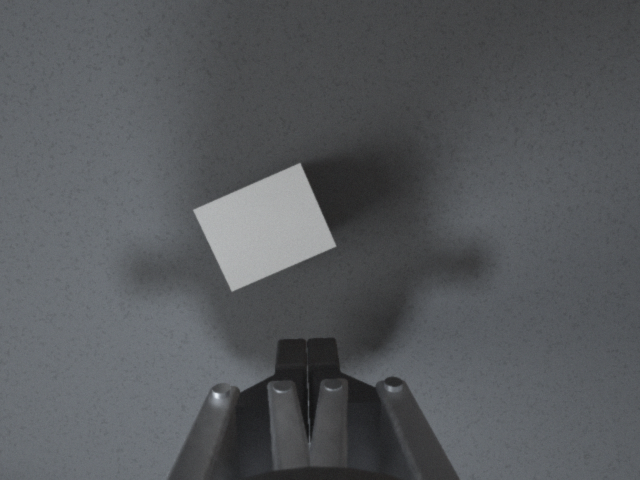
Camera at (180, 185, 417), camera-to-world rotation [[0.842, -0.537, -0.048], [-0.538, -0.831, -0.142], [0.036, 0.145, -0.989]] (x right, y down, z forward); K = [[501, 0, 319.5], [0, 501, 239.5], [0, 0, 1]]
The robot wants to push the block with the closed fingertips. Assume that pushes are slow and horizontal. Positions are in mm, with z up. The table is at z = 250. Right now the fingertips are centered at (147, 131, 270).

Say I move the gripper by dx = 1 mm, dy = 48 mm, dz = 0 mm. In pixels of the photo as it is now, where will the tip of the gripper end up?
(222, 247)

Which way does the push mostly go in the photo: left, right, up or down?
up

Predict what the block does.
It slides, and turns clockwise by about 55° (seen from above).

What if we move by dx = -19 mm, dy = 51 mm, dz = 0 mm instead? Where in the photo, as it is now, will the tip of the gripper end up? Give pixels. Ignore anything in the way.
(161, 275)

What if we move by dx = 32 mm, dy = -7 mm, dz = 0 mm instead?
(407, 339)

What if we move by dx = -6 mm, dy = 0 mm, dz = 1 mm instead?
(291, 388)
